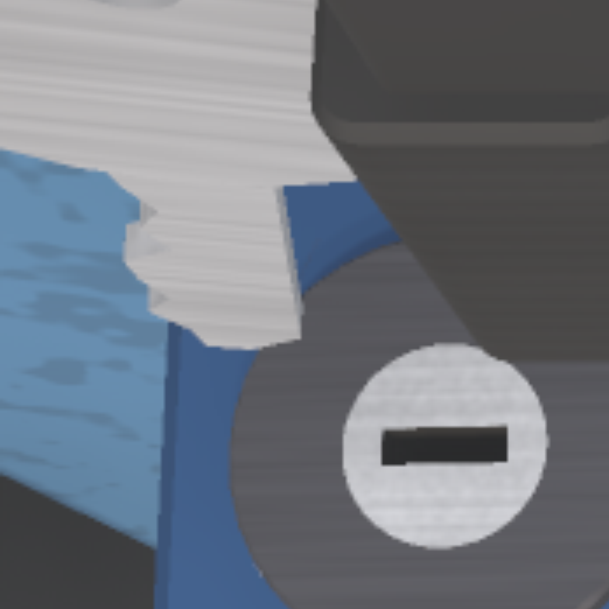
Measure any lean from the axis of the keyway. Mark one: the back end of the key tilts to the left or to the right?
right
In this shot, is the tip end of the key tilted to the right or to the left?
It's tilted to the left.
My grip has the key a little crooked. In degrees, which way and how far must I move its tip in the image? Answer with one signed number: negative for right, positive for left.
-20°
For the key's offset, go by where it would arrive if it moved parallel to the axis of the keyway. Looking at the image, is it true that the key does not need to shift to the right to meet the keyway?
No
